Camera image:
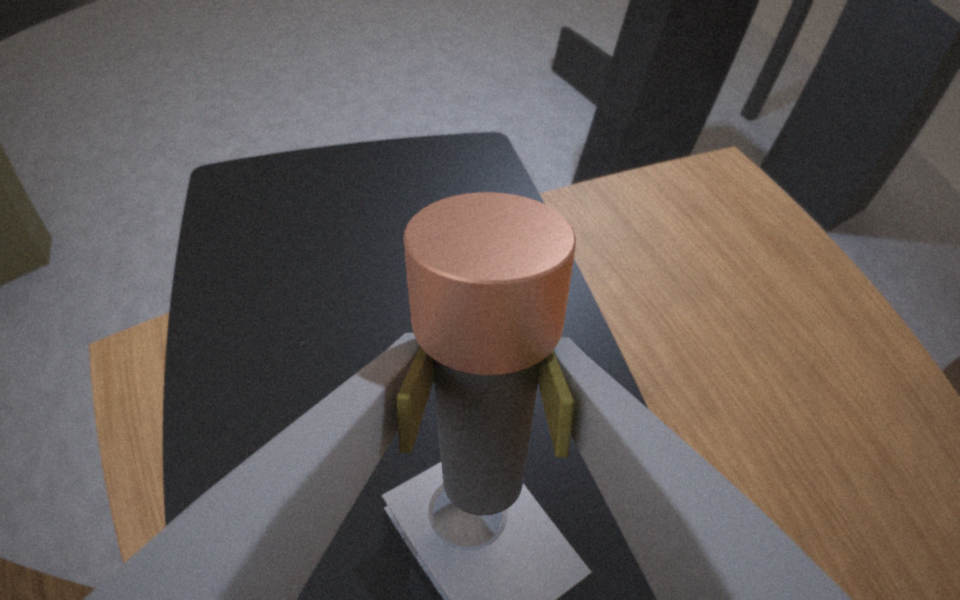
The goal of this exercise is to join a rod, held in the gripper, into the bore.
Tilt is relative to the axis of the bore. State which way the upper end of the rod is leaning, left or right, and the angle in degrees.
Left, 7 degrees
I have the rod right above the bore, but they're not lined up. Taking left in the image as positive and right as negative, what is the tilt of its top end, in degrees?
7°
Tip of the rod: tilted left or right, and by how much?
Right by 7°
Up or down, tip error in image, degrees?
Down 13°
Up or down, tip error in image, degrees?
Down 13°
